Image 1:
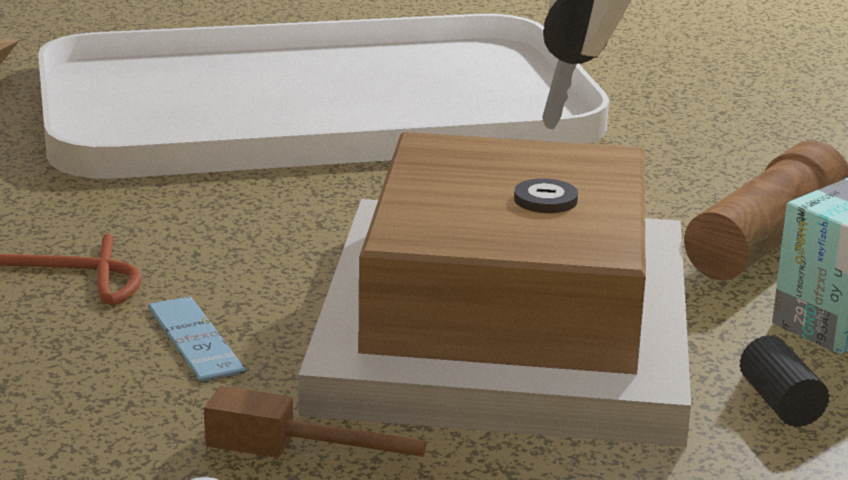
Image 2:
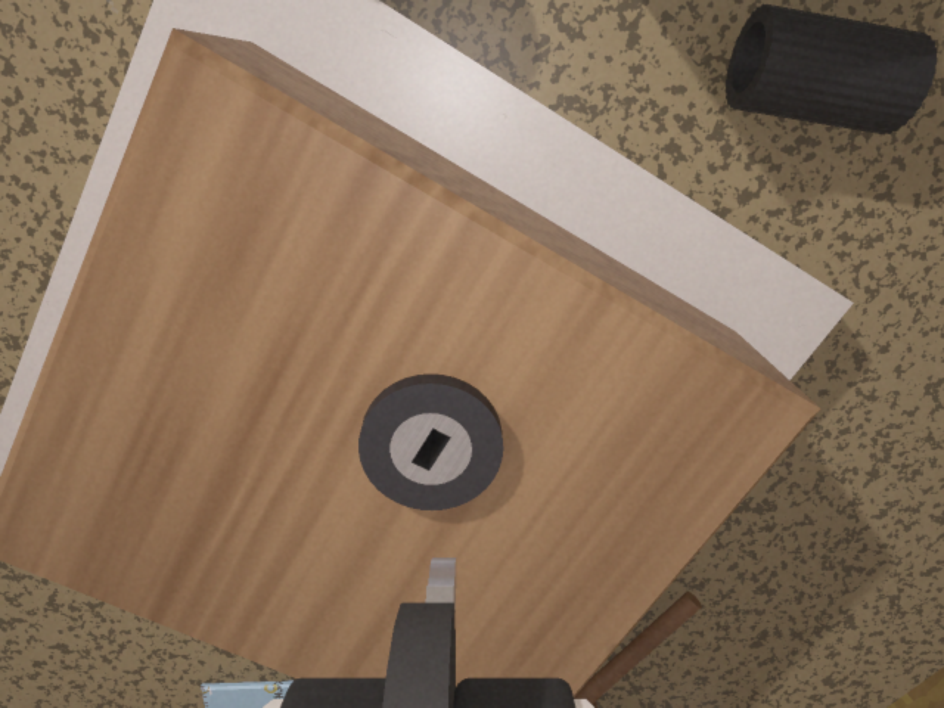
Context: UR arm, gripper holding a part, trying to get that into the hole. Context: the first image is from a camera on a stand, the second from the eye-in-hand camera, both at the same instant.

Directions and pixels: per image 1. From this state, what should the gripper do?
Tilt the part's tail end 12 degrees to the left and 8 degrees toward the viewer, pivoting on its tip. Twist it 30 degrees clockwise, as seen from its tail end. Move the part 0.003 m away from the viewer. Then guide it straight in.
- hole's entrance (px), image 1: x=546, y=190
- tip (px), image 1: x=549, y=128
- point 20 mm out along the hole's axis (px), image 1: x=549, y=137
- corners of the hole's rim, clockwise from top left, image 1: x=536, y=188, x=556, y=189, x=556, y=193, x=536, y=192
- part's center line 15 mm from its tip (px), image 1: x=561, y=86
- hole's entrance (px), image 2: x=431, y=449
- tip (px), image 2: x=444, y=565
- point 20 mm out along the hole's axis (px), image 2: x=425, y=530
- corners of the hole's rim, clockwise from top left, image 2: x=432, y=427, x=451, y=437, x=429, y=471, x=410, y=462
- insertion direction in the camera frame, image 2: [-0.02, -0.37, 0.93]
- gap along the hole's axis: 0.025 m
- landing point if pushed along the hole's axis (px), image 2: x=447, y=459
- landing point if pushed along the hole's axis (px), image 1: x=545, y=194

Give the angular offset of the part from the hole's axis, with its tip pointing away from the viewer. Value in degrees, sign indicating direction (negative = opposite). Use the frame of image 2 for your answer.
14

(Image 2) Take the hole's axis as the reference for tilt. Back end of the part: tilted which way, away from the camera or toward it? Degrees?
Toward the camera, 14°
